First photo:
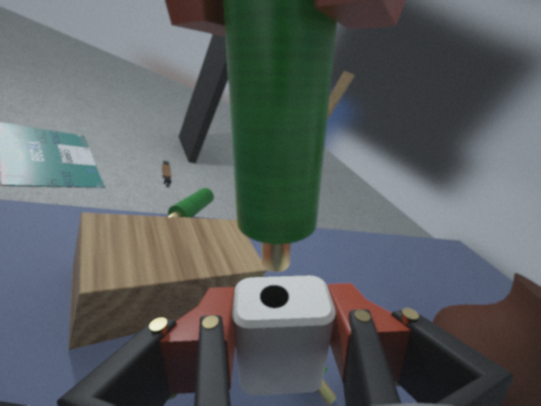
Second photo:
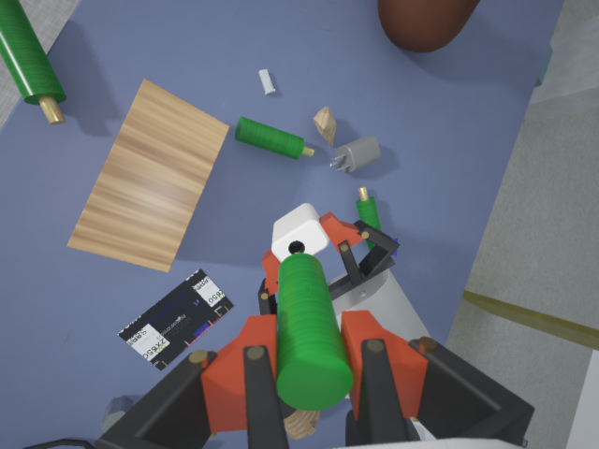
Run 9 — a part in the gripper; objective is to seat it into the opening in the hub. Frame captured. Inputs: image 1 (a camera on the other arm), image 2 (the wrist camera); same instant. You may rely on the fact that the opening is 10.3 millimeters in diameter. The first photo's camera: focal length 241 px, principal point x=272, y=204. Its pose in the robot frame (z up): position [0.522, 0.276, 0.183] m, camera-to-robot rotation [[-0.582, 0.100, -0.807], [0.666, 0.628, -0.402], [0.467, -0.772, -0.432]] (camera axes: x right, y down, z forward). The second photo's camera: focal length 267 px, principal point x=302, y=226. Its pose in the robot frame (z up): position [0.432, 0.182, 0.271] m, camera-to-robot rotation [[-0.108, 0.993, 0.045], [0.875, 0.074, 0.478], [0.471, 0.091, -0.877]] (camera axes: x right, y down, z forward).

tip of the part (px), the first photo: x=276, y=262
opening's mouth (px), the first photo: x=274, y=295
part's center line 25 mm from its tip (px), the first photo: x=277, y=193
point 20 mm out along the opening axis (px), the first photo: x=275, y=251
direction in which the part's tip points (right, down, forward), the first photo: [-0.01, 0.88, 0.47]
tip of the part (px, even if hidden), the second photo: x=298, y=259
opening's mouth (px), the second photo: x=296, y=248
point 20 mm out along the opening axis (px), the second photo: x=298, y=262
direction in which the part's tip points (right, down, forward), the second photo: [-0.07, -0.33, 0.94]
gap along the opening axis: 15.7 mm
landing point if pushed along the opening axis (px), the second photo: x=297, y=248
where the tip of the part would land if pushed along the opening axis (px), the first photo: x=275, y=296
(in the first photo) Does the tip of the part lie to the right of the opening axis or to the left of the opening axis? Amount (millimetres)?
0.4 mm right
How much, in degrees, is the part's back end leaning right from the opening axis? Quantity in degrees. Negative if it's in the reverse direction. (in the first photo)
0
